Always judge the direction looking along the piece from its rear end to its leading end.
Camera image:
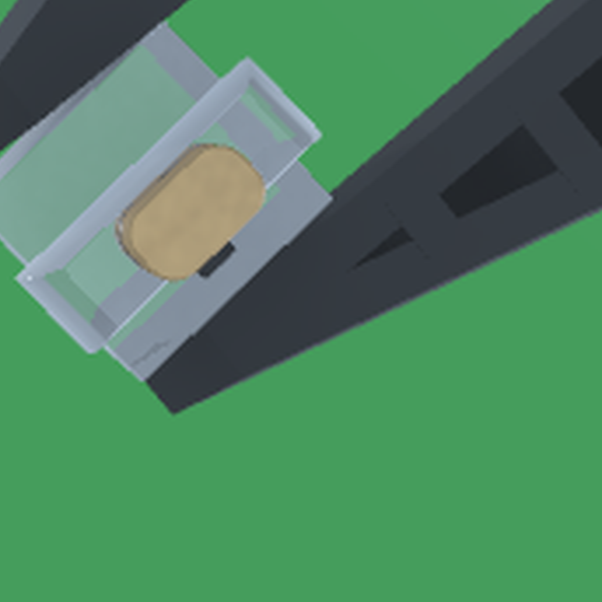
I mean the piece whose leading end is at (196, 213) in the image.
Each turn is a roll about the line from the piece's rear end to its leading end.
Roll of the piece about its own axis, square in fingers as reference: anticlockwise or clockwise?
clockwise

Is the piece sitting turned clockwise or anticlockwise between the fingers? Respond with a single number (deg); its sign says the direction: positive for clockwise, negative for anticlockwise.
5
